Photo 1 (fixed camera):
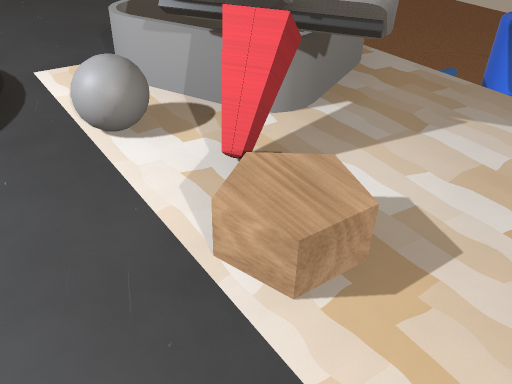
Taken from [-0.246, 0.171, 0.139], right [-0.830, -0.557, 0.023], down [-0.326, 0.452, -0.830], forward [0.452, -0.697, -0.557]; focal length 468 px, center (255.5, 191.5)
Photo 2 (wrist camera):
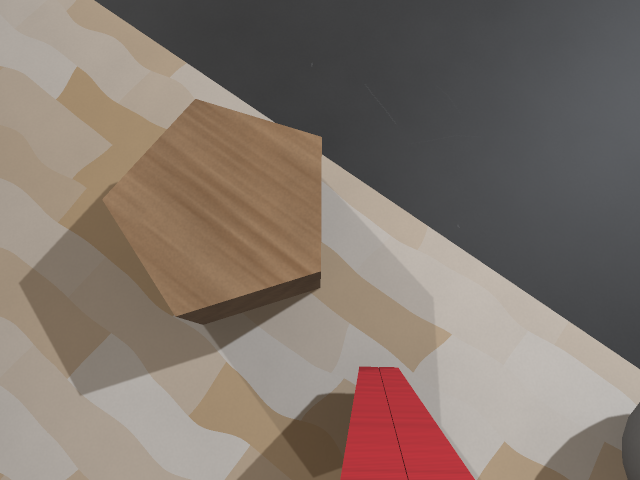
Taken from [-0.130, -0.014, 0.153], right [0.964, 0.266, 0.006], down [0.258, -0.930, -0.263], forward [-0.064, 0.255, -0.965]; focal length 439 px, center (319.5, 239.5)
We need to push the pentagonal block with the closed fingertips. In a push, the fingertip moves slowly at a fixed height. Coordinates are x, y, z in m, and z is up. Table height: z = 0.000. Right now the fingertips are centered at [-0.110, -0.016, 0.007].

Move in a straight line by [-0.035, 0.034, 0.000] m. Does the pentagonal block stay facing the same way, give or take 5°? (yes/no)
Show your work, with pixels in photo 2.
The push goes from [376, 384] to [298, 255].
In photo 2, it goes mostly up.
The center of mass is at [233, 216]. Projected to the push's height, it's at [237, 224].
The push's line passes right of the center of mass.
Pushing up, right of the center of mass, turns it counterclockwise.
Answer: no
